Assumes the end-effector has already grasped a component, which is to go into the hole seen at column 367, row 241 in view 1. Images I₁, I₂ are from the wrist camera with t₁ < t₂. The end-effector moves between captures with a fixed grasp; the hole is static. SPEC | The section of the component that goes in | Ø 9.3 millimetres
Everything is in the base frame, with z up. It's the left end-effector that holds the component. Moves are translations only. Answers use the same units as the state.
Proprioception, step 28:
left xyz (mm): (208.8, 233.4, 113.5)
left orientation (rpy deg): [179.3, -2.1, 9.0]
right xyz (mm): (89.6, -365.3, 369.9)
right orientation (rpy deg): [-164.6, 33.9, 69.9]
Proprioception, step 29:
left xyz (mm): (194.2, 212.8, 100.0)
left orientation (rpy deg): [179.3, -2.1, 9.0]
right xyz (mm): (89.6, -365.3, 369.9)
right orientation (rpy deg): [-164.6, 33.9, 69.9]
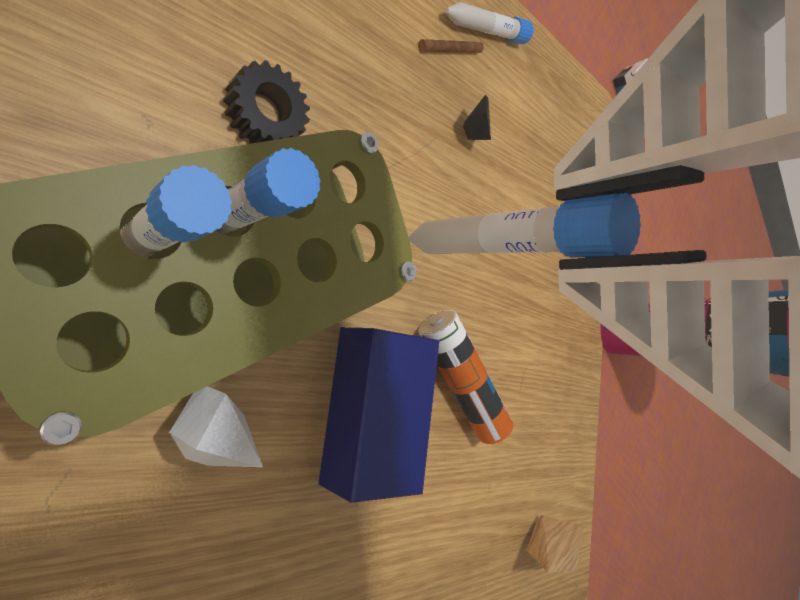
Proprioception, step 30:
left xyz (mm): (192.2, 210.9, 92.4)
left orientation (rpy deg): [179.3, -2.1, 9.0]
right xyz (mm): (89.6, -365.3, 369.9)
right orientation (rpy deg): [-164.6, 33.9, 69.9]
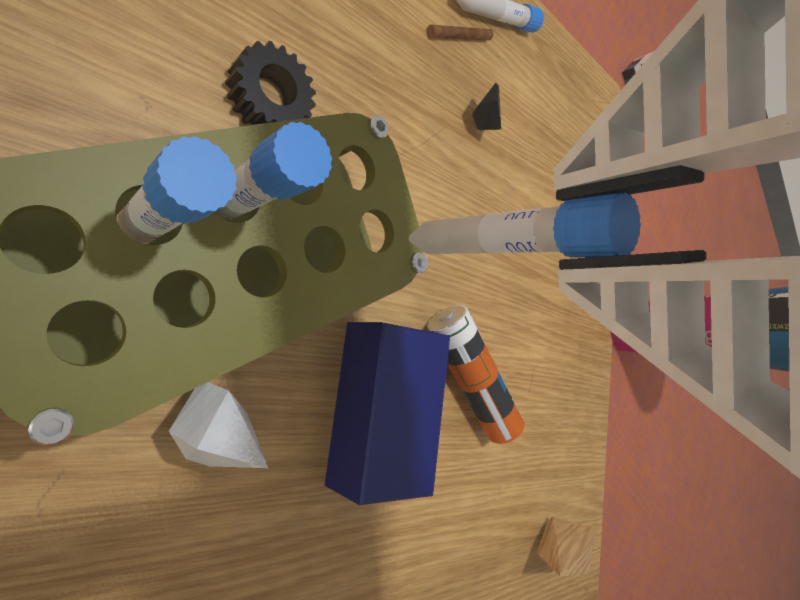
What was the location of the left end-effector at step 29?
(194.2, 212.8, 100.0)
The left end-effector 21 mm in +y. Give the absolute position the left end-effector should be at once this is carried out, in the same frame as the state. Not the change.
(192.2, 231.9, 92.4)
